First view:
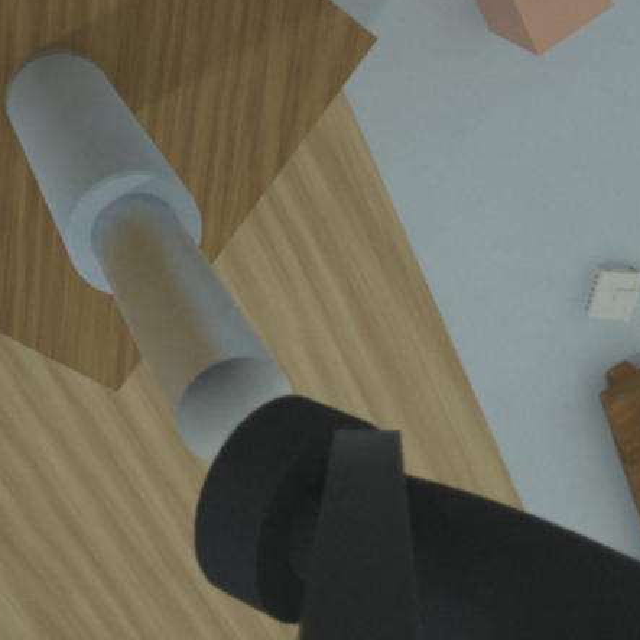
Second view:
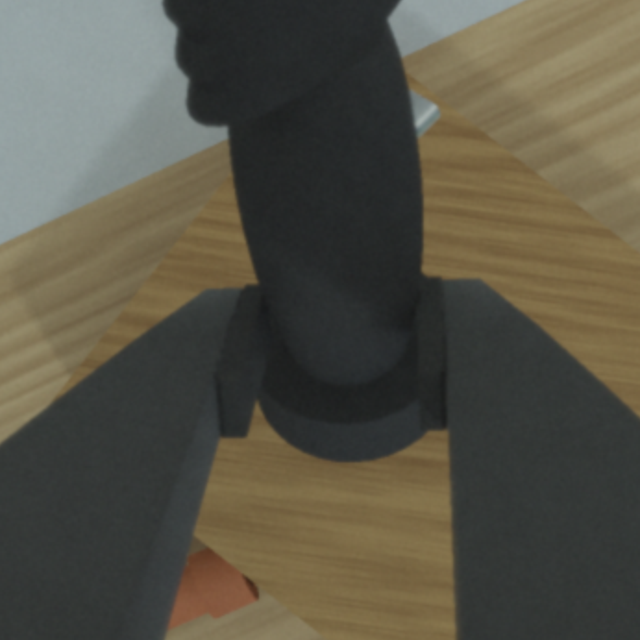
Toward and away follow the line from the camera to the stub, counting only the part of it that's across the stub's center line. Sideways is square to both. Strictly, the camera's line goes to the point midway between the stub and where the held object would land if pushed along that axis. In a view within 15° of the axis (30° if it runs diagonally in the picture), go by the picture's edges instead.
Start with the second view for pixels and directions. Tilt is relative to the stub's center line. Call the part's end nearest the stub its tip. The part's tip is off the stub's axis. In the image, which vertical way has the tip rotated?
Down

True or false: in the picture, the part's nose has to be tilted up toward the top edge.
True

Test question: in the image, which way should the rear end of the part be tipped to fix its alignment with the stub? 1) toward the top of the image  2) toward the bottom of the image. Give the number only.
2

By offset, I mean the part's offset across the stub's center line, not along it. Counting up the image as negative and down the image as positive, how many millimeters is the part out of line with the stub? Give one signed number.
+1.6 mm

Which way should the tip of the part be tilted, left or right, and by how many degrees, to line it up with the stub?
Left, 2 degrees
